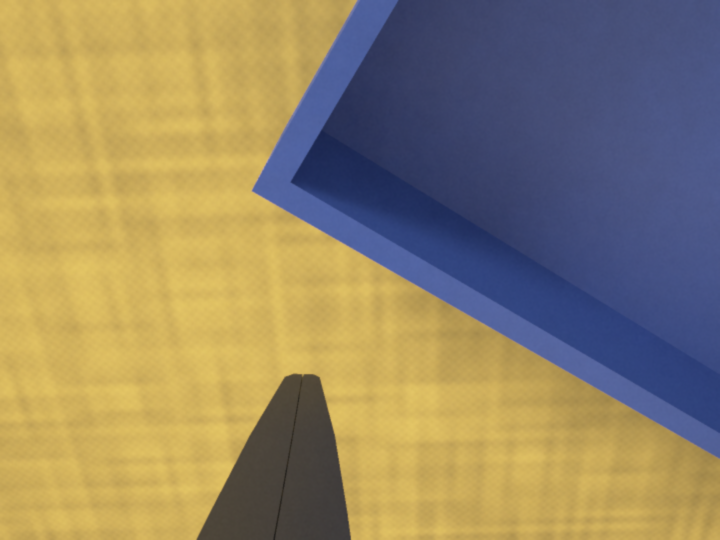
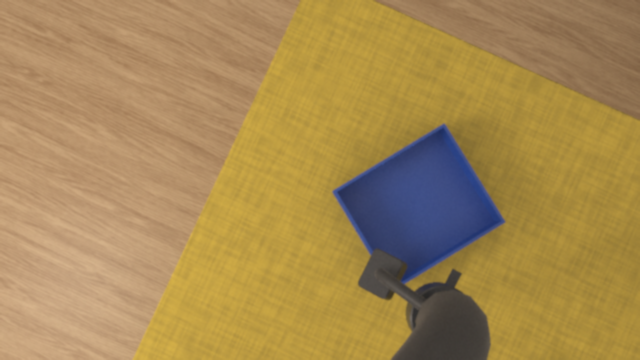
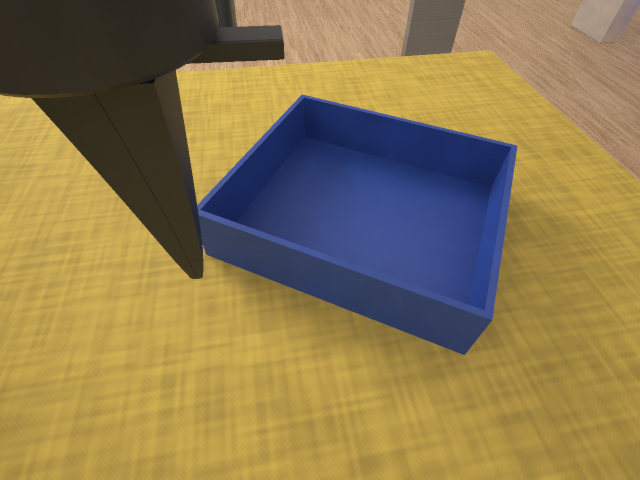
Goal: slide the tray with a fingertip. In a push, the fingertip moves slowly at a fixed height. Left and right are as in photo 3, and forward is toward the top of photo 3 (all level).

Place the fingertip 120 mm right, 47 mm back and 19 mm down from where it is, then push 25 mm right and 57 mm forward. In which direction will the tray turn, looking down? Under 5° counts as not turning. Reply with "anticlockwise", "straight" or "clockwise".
anticlockwise
